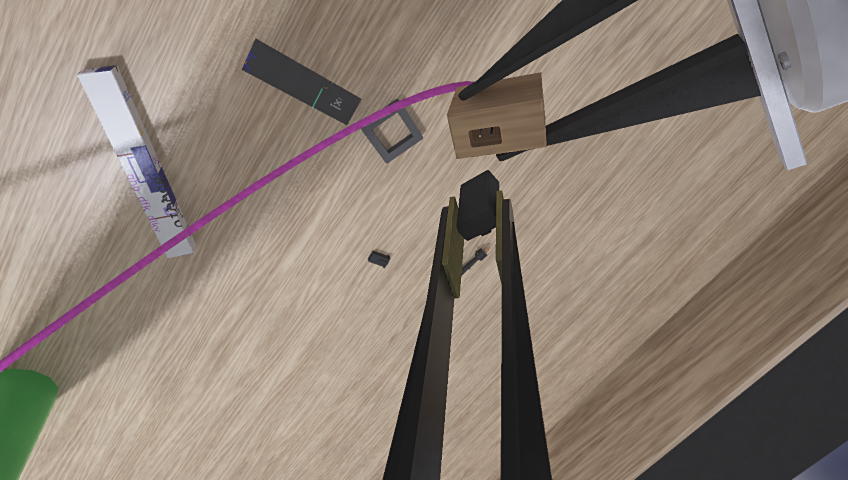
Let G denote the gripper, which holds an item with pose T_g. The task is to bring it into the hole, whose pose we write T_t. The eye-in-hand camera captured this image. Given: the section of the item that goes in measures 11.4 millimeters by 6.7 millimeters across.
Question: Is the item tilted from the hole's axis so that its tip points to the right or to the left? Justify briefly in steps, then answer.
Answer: Tip at x=479, y=183
10 mm back along its center line: x=478, y=203
If it were straight, that would be at x=476, y=200
The difference has a component of 2.5 px to the right
At about 3.22 px/mm, that's 2.5 / 3.22 = 0.8 mm
Its rear end leans asin(0.8 / 10) = 5° that way, so its tip points to the left
So: Left
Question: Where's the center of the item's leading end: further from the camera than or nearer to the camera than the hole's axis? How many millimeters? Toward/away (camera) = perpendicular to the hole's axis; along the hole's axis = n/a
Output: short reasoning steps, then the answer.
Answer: Tip at x=479, y=183, hole at x=485, y=137
Gap along the axis ≈ 30.3 mm
Pushed straight in, it lands at x=487, y=142
Its miss has a component of 4.8 px further from the camera
Scale that way ≈ 2.44 px/mm
Offset = 4.8 / 2.44 = 2.0 mm
So: 2.0 mm further
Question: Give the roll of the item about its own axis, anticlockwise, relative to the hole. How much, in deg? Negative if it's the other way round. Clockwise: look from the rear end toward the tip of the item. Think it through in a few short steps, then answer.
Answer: Across its tip, its midline runs from x=465, y=191 to x=494, y=175
Matched to the hole, that would run from x=462, y=185 to x=497, y=181
So it's rolled about 25° anticlockwise
So: 25
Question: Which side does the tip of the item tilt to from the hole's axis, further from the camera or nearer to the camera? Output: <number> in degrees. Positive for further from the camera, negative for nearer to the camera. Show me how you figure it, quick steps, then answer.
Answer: If it were straight, the item would be seen about 31° from end-on
It's seen about 39° from end-on
Its rear end leans 39 - 31 = 8° further from the camera, so its tip points nearer to the camera
So: -8
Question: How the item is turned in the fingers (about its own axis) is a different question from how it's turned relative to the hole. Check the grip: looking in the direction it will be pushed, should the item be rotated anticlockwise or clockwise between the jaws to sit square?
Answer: It should be rotated clockwise between the jaws.
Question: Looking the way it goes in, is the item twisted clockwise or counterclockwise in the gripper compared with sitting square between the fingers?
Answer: It's twisted counterclockwise in the gripper.
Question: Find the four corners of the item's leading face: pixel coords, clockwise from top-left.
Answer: x=459, y=184, x=488, y=168, x=500, y=182, x=471, y=197
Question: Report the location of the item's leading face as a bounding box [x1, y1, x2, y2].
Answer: [459, 168, 500, 197]
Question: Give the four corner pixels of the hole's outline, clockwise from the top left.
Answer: x=467, y=130, x=499, y=125, x=502, y=143, x=471, y=148
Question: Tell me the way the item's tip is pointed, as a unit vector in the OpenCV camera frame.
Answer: [0.12, -0.72, 0.69]
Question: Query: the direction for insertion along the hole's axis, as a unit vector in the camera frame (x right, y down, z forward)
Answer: [0.19, -0.61, 0.77]
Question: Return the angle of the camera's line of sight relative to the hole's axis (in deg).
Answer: 26
